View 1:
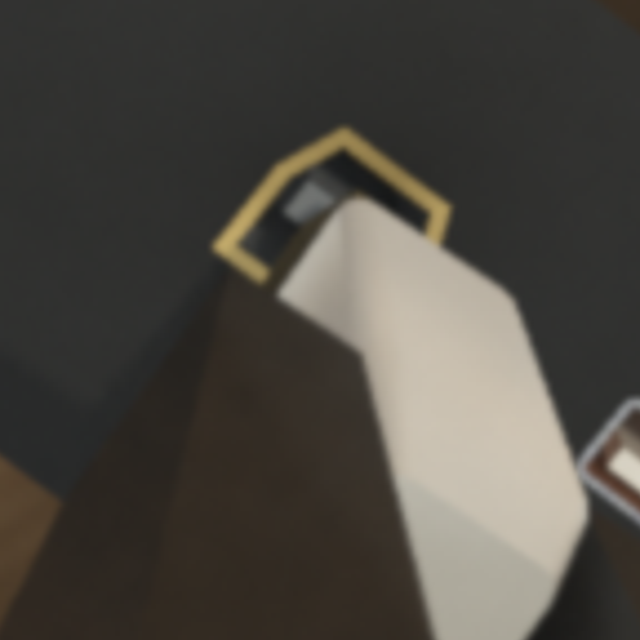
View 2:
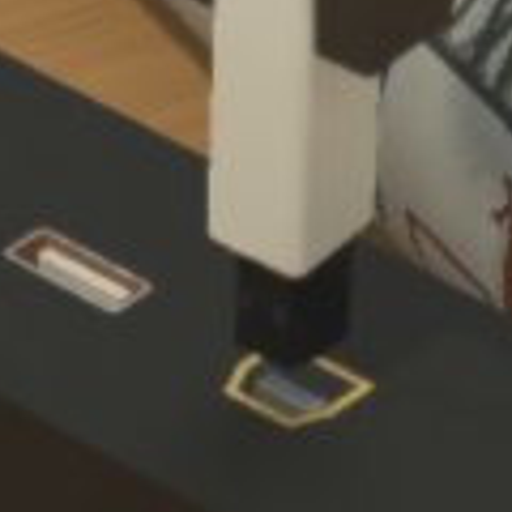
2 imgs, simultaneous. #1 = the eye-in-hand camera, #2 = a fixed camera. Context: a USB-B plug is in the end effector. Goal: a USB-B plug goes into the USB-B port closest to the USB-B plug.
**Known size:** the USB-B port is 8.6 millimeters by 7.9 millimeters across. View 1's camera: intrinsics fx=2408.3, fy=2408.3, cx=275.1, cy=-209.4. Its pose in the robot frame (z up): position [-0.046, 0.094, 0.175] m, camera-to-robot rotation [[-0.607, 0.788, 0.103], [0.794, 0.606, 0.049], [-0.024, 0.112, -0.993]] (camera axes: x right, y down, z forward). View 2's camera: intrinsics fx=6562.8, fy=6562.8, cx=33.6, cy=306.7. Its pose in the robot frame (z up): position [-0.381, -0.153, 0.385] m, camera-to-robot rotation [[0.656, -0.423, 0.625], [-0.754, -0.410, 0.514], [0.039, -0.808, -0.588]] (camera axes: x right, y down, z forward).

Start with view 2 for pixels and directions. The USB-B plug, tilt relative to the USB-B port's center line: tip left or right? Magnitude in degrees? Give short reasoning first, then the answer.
Tip at [286, 339]
30 mm back along its center line: [297, 56]
If it were straight, that would be at [308, 49]
The difference has a component of 10.5 px left
At about 12.02 px/mm, that's 10.5 / 12.02 = 0.9 mm
Its back end leans asin(0.9 / 30) = 2° that way, so its tip points right
=> 2° right
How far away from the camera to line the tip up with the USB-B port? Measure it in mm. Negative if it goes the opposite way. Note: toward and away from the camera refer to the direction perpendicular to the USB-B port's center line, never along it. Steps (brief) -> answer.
View 2: tip at [286, 339], USB-B port at [292, 385]
View 1: tip at [358, 274], USB-B port at [343, 235]
Let g be the gap along the axis, d the offset away from view 2's camera, and s the offset to the right in view 2
s ≈ -0.8 mm
In view 2 it looks 3.9 mm out along the axis: 0.8 g + 0.6 d = 3.9
In view 1 it looks 2.0 mm out along the axis: 0.29 g + 0.96 d - 0.03 s = 2.0
Solving: g = 4.3 mm, d = 0.8 mm
=> -0.8
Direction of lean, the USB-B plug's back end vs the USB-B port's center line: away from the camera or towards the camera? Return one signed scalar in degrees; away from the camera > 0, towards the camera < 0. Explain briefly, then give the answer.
If it were straight, the USB-B plug would be seen about 54° from end-on
It's seen about 52° from end-on
Its back end leans 54 - 52 = 2° towards the camera, so its tip points away from the camera
=> -2
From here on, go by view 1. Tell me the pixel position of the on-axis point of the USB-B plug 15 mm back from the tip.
[371, 363]
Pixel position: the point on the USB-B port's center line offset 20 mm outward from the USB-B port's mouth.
[344, 364]
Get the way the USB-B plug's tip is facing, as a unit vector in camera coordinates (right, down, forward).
[-0.01, -0.07, 1.00]
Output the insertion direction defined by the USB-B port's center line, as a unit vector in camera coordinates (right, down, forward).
[0.02, -0.11, 0.99]
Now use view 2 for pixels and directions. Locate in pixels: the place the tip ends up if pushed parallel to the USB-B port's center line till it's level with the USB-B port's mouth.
[283, 379]
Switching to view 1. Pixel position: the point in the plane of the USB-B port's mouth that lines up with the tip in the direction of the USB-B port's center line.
[357, 250]
